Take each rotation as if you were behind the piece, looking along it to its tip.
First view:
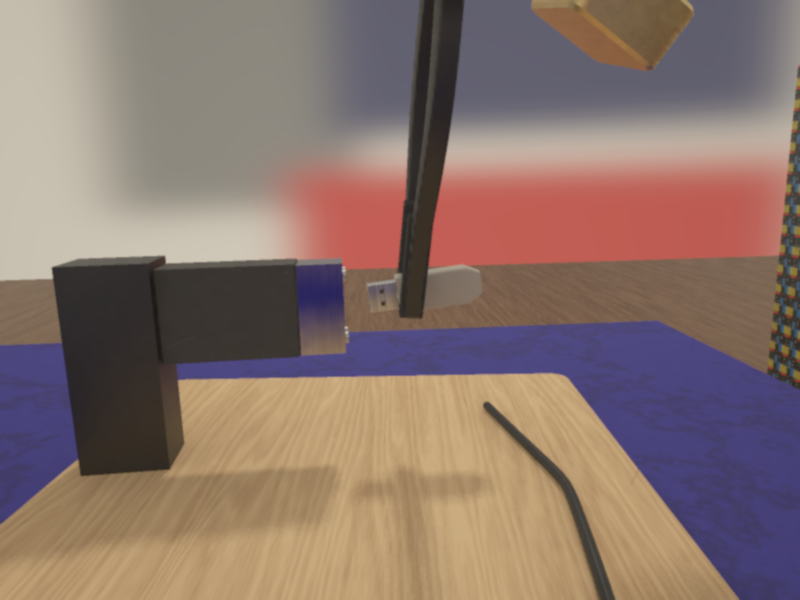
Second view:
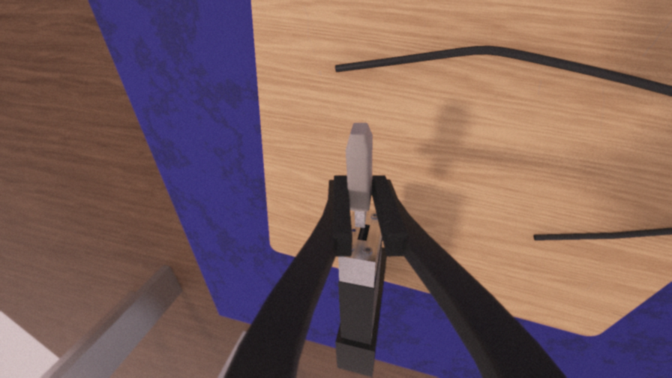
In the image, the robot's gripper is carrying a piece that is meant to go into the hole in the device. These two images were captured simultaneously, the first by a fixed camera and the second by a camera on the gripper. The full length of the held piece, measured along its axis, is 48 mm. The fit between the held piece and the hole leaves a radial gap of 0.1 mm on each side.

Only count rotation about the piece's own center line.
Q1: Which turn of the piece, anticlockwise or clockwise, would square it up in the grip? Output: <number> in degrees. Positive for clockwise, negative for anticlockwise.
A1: -11
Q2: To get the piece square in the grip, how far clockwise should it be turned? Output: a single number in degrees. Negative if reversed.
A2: -11
